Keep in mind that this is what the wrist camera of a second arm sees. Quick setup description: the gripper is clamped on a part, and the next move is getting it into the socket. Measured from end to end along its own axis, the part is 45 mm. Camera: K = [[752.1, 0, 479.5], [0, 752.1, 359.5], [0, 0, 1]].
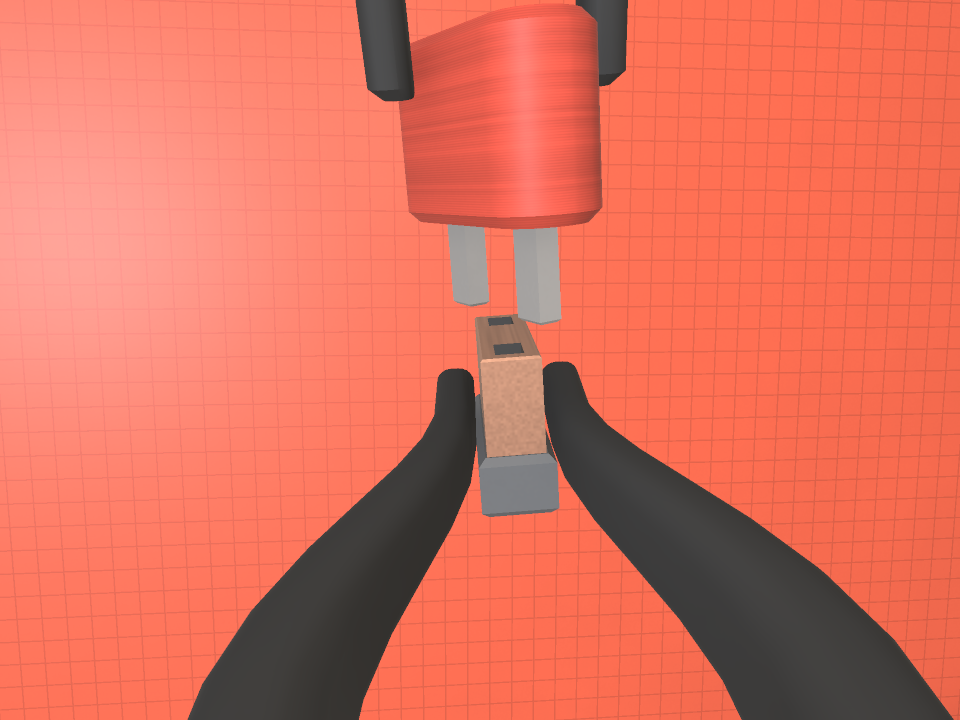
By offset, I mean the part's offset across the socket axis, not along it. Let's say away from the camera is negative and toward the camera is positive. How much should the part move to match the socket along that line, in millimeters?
-4.6 mm

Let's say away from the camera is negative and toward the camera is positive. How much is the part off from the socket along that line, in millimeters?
+4.6 mm
